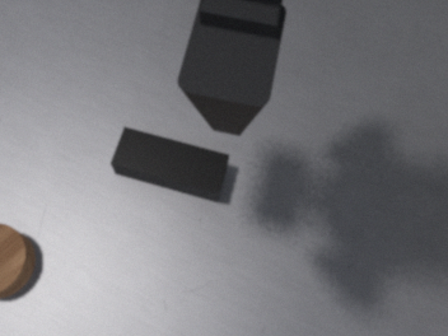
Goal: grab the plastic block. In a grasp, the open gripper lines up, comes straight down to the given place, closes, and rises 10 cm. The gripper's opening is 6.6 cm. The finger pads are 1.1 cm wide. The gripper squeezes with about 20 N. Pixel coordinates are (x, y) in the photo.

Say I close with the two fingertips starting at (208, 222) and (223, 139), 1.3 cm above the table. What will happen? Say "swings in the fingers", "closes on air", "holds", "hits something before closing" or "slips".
holds
